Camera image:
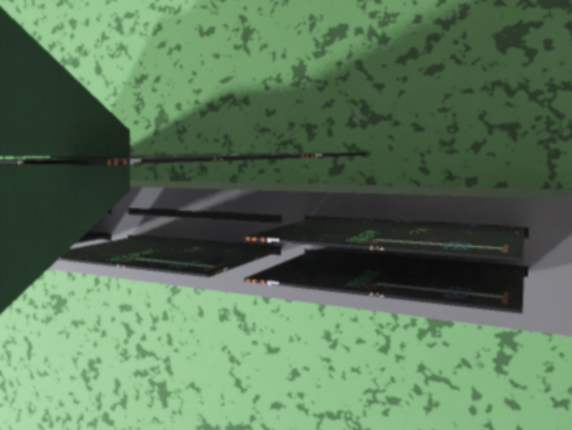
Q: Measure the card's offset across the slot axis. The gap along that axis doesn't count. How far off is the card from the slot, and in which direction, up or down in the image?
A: 16 mm up
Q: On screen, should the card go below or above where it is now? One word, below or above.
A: below
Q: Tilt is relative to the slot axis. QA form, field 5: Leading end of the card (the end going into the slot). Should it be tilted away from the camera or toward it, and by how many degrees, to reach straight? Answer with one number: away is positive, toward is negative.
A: 20.2°
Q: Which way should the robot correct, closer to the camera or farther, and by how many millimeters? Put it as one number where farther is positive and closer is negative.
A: +34 mm
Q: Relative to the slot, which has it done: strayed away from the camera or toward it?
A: toward
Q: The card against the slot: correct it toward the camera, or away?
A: away
